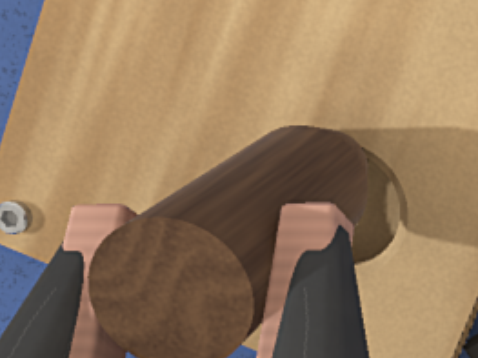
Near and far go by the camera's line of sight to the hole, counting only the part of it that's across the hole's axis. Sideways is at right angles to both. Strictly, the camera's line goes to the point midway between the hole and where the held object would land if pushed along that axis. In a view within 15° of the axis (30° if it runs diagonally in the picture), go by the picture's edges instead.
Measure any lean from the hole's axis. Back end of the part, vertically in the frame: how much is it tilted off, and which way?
5°, down
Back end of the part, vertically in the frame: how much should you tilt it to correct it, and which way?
5°, up
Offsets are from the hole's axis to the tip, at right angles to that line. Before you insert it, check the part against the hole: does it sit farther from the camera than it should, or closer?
Closer
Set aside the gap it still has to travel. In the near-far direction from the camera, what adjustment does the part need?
Move it farther from the camera.
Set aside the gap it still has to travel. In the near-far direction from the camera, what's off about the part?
It's too near the camera.
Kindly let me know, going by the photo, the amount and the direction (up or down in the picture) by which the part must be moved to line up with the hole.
Down, 7 mm
